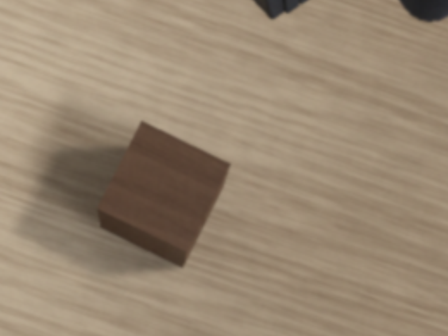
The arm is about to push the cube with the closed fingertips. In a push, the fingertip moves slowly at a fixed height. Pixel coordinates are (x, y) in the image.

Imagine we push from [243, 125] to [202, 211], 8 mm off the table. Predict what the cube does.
It slides, and turns clockwise by about 20° (seen from above).
